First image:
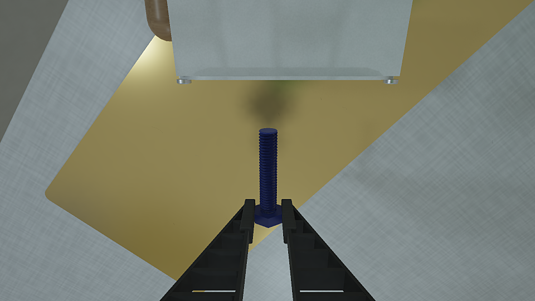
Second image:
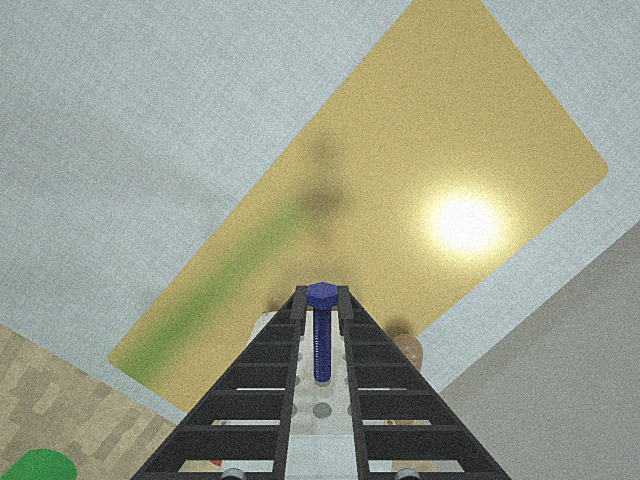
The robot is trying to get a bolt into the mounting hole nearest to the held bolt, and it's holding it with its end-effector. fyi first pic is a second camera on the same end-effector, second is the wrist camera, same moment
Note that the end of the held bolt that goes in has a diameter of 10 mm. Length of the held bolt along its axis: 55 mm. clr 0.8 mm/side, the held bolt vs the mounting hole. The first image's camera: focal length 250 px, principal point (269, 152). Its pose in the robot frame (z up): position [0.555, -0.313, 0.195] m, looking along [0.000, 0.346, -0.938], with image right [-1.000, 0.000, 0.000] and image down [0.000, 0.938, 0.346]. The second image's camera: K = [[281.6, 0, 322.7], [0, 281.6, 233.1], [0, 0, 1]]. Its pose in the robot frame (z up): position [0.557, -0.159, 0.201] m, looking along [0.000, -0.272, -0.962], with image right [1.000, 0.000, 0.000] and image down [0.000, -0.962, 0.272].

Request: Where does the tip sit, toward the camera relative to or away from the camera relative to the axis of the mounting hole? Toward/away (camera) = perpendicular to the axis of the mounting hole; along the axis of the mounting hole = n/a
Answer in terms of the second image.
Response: toward
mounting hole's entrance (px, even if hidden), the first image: (268, 77)
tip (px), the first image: (268, 130)
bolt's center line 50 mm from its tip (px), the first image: (268, 213)
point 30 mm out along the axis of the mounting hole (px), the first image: (268, 136)
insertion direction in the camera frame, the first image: [0.00, -0.94, -0.35]
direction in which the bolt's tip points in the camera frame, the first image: [0.00, -0.94, -0.35]
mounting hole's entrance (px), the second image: (322, 409)
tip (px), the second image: (322, 376)
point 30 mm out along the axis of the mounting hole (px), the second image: (322, 367)
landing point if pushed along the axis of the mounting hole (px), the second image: (322, 412)
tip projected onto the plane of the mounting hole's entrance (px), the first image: (268, 78)
